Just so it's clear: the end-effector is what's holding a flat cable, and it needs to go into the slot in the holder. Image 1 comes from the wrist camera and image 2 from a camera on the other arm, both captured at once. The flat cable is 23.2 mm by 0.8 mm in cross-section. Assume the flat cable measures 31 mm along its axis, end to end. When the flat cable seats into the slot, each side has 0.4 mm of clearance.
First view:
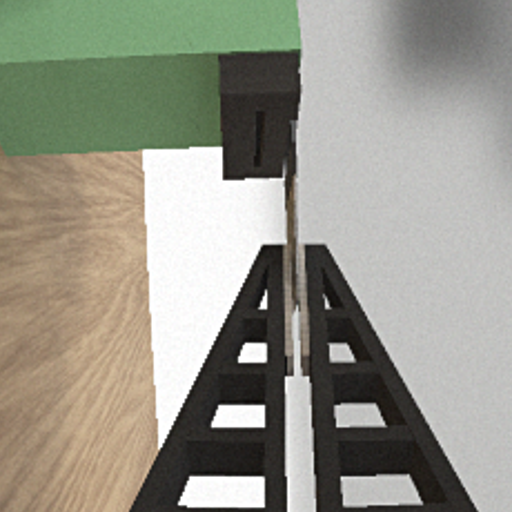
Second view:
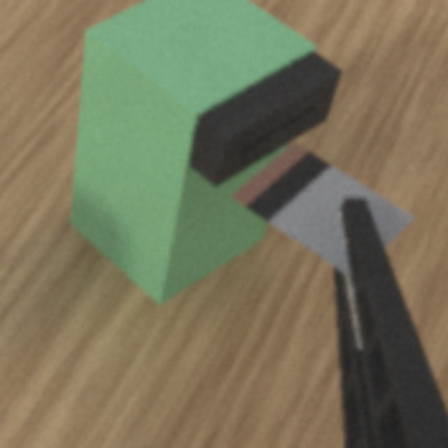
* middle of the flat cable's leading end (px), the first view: [289, 142]
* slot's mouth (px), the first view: [258, 141]
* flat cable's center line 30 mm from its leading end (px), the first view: [293, 302]
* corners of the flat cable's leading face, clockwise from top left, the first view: [290, 120], [295, 120], [287, 161], [283, 162]
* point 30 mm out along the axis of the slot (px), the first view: [268, 276]
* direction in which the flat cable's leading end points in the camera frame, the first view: [-0.02, -0.94, 0.34]
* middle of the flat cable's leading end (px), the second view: [263, 169]
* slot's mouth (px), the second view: [280, 129]
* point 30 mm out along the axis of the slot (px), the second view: [380, 203]
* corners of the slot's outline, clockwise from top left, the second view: [244, 148], [316, 105], [314, 110], [243, 153]
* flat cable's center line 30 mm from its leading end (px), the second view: [379, 244]
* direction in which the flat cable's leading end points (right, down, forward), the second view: [-0.72, -0.57, 0.40]
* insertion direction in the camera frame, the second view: [-0.61, -0.62, 0.49]
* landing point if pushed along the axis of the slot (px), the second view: [231, 145]
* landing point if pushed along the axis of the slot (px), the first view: [285, 98]

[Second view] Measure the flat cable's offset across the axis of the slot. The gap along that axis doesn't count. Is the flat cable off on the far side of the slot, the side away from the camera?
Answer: No

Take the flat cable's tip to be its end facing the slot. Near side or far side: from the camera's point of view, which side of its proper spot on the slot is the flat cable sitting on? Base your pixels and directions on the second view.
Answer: Near side

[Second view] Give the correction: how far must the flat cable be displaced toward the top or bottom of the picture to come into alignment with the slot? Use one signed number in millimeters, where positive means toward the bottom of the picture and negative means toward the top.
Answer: -9.2 mm

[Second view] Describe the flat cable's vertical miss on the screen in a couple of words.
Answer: Too far down

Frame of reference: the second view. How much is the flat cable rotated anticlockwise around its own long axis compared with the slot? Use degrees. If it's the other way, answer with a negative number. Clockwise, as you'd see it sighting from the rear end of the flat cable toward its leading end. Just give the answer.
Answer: 0

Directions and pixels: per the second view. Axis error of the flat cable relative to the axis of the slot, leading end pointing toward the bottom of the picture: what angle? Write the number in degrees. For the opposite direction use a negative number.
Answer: 4

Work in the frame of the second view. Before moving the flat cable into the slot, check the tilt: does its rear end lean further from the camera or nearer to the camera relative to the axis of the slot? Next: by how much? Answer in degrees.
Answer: further, 7°

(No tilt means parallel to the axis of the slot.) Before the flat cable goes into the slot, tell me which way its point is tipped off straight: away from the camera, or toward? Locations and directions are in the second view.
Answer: Toward
